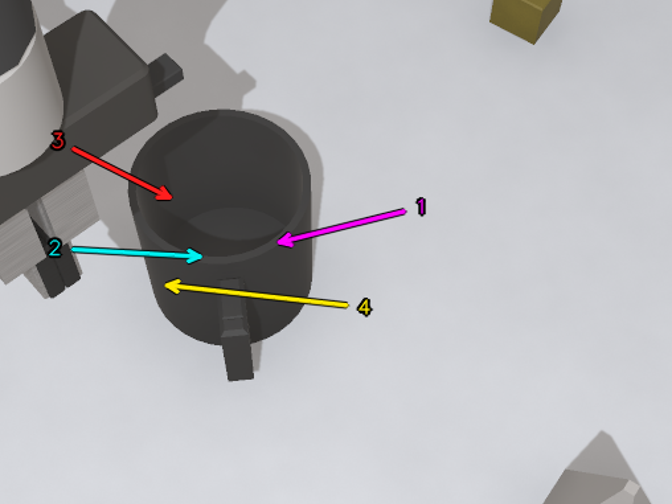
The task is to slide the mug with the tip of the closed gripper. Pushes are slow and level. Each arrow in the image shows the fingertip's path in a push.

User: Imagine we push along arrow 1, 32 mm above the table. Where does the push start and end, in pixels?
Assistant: From (403, 211) to (280, 242)

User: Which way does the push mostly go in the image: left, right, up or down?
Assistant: left

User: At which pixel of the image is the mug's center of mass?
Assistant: (228, 250)

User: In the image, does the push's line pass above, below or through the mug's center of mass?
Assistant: Through it

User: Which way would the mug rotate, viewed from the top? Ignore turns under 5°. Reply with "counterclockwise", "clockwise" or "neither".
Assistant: neither
